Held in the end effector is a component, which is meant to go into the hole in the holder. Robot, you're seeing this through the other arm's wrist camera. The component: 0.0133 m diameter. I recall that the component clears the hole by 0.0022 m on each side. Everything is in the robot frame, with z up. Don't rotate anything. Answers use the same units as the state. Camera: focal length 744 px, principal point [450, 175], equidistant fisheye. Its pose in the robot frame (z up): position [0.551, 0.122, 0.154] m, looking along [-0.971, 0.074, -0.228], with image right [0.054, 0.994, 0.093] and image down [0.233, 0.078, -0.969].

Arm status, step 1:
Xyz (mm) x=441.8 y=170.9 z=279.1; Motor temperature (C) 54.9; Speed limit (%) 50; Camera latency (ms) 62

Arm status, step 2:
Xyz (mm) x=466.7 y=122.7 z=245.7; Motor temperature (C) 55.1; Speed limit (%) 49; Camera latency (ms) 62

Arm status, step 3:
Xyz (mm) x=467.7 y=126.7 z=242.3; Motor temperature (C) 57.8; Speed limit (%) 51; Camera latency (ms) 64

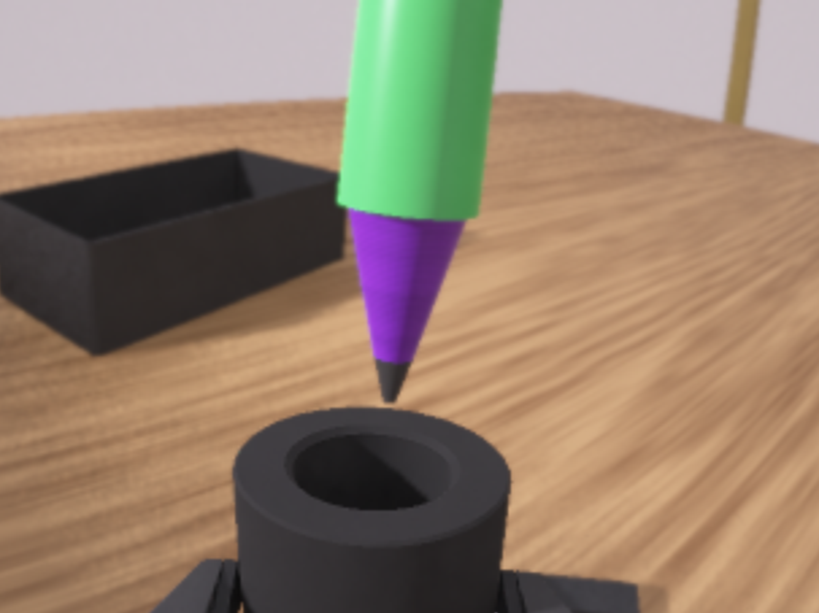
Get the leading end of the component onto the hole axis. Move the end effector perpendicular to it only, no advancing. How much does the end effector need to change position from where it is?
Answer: x=-5.0 y=-1.5 z=-0.6

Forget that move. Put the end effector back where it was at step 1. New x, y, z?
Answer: x=441.8 y=170.9 z=279.1

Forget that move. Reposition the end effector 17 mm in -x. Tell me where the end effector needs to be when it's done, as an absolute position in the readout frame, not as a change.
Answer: x=450.7 y=126.7 z=242.3

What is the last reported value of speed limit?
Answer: 51%
